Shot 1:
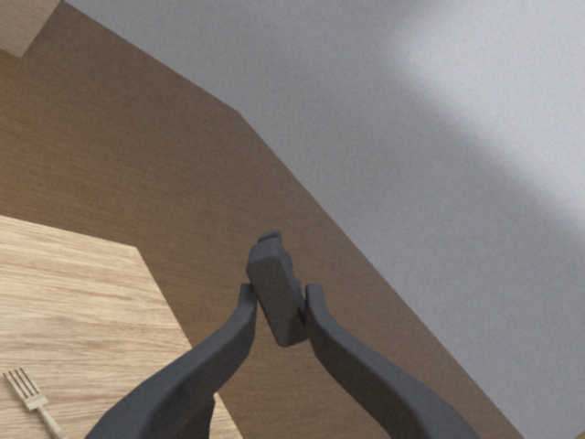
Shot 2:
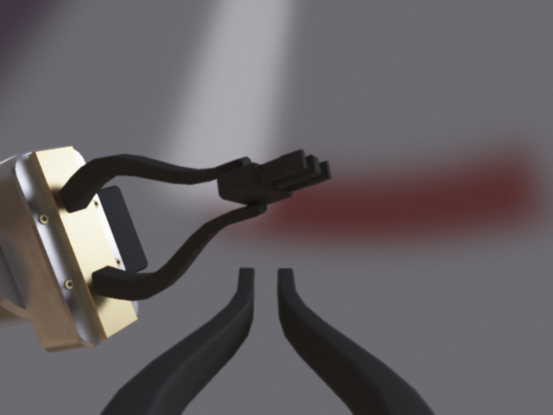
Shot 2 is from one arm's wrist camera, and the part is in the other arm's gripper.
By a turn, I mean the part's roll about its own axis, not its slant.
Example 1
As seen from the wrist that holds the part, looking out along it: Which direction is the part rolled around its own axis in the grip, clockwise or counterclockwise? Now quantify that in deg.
Counterclockwise, 22°
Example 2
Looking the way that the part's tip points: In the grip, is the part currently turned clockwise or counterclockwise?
Counterclockwise
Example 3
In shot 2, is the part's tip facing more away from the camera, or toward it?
Toward
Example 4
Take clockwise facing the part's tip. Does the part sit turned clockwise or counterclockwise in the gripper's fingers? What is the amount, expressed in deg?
Clockwise, 22°
